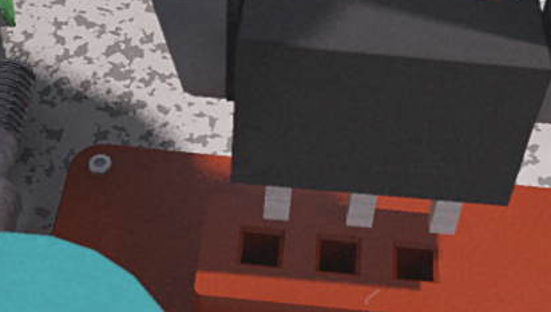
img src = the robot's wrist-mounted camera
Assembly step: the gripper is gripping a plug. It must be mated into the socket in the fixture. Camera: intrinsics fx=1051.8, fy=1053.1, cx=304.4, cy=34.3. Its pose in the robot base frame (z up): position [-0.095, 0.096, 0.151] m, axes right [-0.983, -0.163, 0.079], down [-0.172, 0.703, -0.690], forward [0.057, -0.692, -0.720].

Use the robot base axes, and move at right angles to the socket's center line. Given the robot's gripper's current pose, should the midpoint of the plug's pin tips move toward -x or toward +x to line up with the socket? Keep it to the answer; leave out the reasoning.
+x
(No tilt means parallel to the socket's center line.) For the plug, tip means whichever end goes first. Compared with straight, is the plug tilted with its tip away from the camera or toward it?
It's tilted with its tip toward the camera.
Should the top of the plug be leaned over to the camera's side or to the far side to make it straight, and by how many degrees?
To the camera's side, 4 degrees.
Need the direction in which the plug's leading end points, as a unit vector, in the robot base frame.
[-0.01, 0.07, -1.00]
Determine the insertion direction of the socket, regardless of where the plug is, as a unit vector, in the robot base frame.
[0.00, 0.00, -1.00]
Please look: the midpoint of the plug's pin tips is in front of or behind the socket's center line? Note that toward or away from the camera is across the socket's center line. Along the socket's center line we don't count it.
in front
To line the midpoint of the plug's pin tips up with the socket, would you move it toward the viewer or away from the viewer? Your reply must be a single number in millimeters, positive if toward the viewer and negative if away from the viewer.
-0.6
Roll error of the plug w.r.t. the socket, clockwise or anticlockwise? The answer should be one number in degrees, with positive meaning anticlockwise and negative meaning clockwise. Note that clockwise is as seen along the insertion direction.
+1
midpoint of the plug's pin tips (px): (359, 216)
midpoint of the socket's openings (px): (338, 254)
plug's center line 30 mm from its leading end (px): (385, 68)
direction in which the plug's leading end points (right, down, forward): [-0.08, 0.74, 0.67]
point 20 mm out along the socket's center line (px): (352, 177)
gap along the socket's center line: 11.8 mm
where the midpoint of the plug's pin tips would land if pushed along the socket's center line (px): (350, 260)
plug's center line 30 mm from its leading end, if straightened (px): (386, 80)
